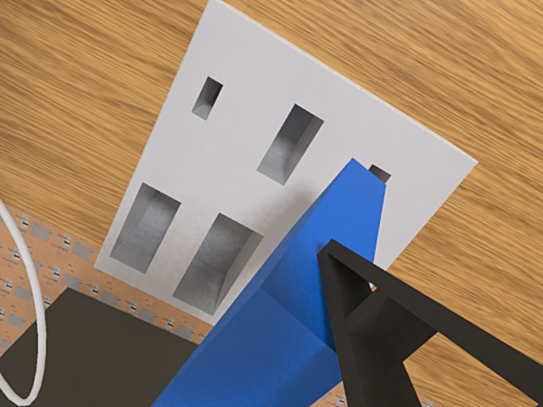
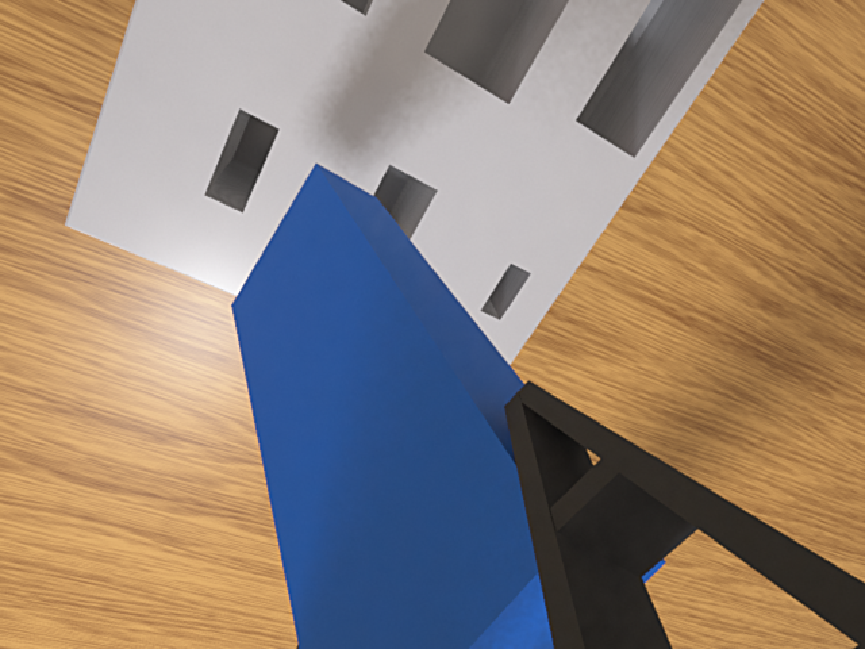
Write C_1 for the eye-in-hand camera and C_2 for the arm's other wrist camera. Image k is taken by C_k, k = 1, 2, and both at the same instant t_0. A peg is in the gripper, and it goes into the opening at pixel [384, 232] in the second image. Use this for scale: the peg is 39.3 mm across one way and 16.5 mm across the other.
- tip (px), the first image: (336, 207)
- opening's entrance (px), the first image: (289, 146)
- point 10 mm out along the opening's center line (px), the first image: (288, 151)
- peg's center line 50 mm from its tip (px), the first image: (307, 259)
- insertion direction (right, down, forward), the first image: [0.08, -0.40, 0.92]
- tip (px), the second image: (303, 251)
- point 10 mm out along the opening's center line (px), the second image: (385, 243)
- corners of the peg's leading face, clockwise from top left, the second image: (315, 162), (376, 197), (292, 328), (231, 305)
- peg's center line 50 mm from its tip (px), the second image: (360, 378)
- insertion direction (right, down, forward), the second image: [-0.12, -0.47, 0.88]
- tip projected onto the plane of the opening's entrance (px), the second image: (313, 196)
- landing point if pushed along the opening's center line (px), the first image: (329, 171)
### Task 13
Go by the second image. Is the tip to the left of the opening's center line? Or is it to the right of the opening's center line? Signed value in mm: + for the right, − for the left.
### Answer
-21.5
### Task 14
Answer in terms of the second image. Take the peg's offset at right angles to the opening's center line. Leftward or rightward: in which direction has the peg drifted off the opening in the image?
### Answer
Leftward
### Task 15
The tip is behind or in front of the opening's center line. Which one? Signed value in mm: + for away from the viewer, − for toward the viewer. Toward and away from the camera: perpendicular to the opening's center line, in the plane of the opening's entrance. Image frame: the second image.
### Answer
-11.2
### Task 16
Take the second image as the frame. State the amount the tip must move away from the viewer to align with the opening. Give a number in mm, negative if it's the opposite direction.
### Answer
+11.2
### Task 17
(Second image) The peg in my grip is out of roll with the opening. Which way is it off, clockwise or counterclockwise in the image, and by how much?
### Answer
Clockwise, by 6°.
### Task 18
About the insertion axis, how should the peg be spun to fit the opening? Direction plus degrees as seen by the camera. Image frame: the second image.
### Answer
CCW 6°
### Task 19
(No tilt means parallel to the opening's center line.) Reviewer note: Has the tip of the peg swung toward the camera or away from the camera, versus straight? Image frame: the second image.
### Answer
The tip has swung 5° toward the camera.
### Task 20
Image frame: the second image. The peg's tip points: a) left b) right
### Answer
a
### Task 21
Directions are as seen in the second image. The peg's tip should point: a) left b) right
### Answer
b
